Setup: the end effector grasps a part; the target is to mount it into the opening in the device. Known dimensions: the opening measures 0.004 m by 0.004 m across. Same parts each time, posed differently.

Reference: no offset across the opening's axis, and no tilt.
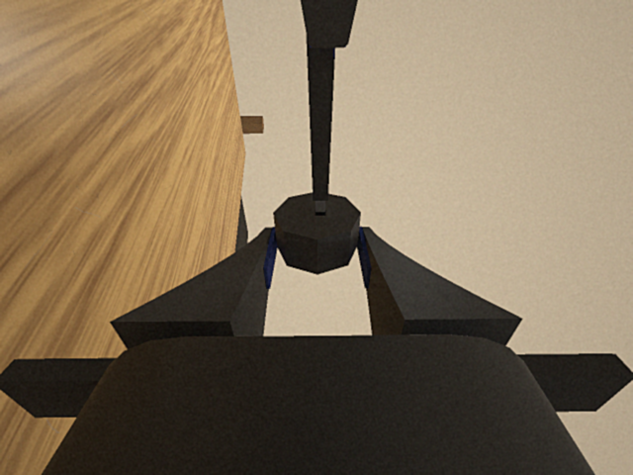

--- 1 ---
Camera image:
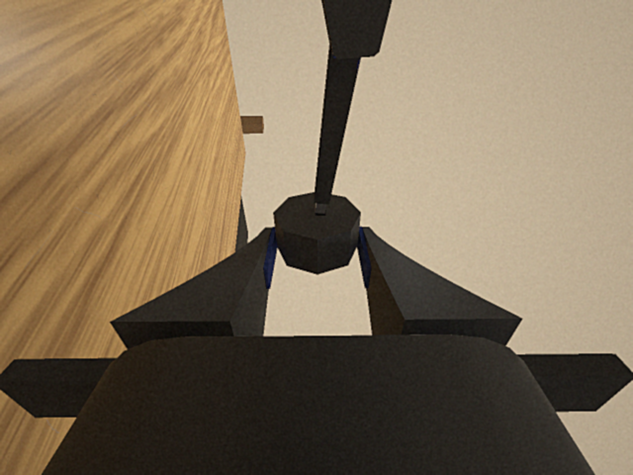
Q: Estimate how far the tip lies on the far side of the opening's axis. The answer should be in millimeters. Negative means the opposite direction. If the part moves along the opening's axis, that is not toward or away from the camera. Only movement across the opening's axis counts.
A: -1
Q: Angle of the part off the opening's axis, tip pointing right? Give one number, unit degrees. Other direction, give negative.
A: -7
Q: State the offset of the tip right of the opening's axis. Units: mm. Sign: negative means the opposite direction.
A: 0
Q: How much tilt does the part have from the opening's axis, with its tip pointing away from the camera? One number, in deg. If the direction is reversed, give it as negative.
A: 9
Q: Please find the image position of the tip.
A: (319, 210)
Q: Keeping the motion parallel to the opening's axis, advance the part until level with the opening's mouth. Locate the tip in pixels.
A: (319, 214)
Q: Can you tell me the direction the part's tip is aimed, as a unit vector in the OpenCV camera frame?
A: [-0.12, 0.68, 0.73]
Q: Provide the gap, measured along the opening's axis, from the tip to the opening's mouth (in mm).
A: 2

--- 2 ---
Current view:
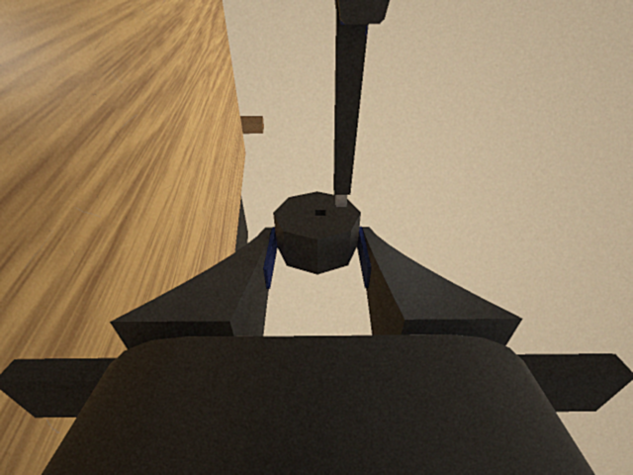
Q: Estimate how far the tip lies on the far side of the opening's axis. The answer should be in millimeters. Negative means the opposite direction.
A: -4
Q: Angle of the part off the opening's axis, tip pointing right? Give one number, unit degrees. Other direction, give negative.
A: 0
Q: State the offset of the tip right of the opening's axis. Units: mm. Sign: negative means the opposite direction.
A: 7
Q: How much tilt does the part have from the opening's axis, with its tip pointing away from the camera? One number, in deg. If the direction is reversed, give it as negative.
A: -1
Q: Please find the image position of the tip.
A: (341, 204)
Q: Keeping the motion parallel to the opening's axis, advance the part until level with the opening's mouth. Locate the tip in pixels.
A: (340, 219)
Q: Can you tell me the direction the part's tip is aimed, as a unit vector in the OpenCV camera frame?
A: [-0.01, 0.80, 0.60]
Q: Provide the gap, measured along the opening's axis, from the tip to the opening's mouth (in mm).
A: 6

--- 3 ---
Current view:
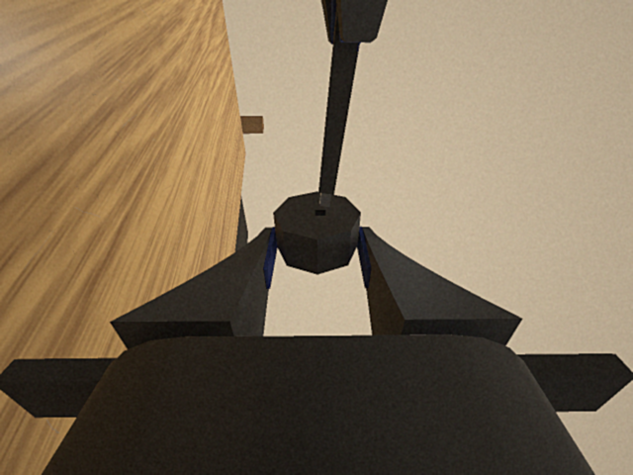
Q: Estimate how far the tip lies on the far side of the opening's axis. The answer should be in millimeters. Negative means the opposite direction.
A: 0
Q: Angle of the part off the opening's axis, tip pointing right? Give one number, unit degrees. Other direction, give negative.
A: -7
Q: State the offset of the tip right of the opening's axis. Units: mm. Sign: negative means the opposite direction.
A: 1
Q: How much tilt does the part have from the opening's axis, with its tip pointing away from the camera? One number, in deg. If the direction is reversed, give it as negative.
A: -14
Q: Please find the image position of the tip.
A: (324, 204)
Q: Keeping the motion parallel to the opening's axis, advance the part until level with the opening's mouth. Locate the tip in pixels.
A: (324, 212)
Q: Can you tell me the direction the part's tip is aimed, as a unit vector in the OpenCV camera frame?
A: [-0.12, 0.90, 0.41]
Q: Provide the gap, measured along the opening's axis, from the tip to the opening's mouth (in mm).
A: 3

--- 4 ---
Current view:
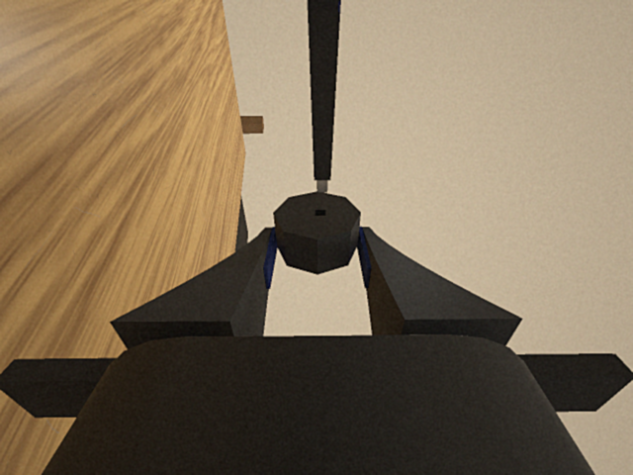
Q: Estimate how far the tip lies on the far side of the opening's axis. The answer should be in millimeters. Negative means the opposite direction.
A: -3
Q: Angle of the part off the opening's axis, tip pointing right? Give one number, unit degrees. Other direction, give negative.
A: 0
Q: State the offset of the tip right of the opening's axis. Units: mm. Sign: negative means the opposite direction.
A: 1
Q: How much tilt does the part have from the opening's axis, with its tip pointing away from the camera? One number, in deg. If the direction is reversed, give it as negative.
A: 5
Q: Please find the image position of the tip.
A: (322, 189)
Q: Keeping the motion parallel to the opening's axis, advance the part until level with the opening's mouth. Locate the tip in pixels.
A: (321, 216)
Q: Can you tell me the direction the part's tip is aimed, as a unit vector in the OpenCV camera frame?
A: [0.00, 0.73, 0.68]
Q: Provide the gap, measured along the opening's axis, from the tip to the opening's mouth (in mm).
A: 11

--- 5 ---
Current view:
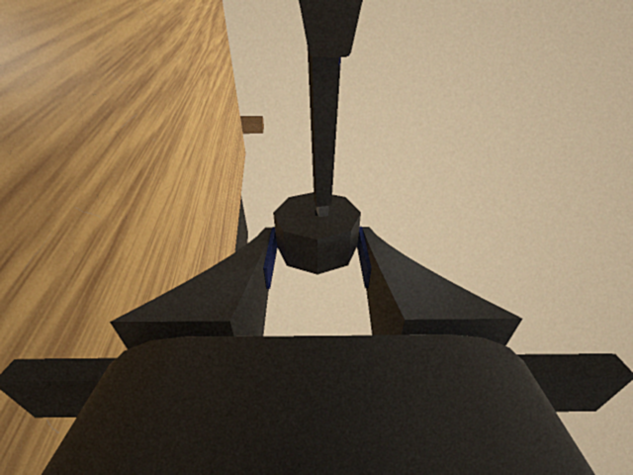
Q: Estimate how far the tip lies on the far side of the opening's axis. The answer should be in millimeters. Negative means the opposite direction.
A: -1
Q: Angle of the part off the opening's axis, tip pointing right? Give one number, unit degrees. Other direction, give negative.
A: 0
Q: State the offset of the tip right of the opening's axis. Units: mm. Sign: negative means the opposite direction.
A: 1
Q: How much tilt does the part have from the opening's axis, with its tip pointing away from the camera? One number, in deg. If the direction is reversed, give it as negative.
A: 3
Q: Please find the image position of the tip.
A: (322, 213)
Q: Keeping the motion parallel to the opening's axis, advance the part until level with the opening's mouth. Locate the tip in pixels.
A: (322, 214)
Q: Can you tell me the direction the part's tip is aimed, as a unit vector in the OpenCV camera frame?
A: [0.00, 0.75, 0.66]
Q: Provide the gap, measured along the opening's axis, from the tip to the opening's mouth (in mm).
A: 0

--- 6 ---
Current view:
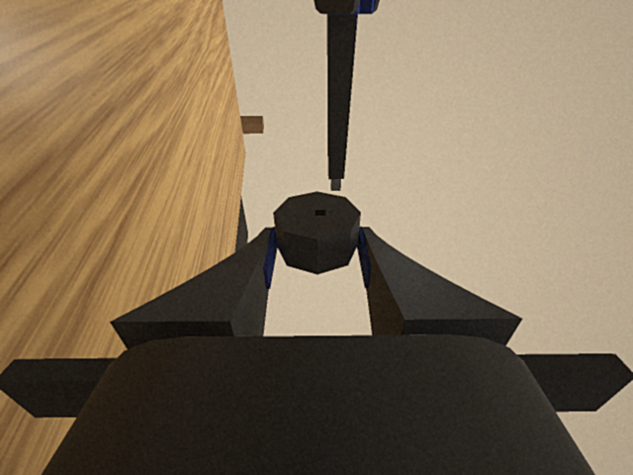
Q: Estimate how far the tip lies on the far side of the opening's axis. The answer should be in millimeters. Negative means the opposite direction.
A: 4
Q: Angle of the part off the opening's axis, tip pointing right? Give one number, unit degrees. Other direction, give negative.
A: 0
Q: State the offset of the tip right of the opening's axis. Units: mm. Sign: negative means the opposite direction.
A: 5
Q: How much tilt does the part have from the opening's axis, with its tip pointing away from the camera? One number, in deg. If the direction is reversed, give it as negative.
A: 0
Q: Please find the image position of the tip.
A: (335, 188)
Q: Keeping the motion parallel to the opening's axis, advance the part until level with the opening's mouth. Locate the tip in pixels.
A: (334, 207)
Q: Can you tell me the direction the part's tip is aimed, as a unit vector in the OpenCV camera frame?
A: [0.00, 0.79, 0.62]
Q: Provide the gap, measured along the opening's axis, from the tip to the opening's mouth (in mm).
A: 8

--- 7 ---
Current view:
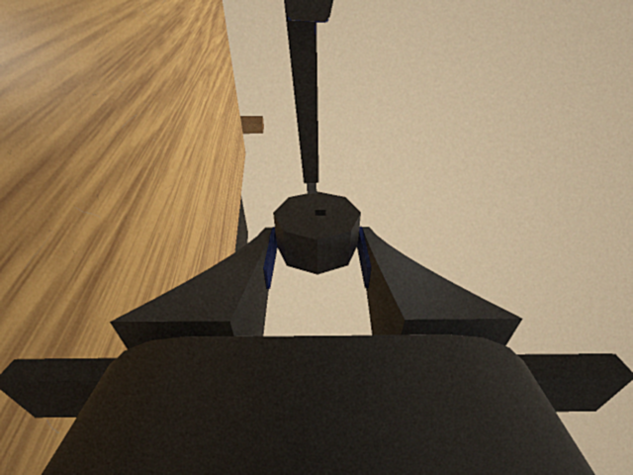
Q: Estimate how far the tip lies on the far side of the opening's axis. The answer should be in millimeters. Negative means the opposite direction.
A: 4
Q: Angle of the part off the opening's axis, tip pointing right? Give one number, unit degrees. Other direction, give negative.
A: 2
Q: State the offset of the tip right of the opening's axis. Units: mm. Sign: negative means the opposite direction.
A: -3
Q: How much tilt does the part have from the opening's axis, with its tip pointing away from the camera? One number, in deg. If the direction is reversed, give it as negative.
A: 5
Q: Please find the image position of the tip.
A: (311, 191)
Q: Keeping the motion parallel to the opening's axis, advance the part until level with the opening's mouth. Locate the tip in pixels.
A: (312, 206)
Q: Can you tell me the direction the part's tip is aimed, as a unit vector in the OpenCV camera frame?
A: [0.03, 0.73, 0.68]
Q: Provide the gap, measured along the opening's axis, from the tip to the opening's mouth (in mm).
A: 7
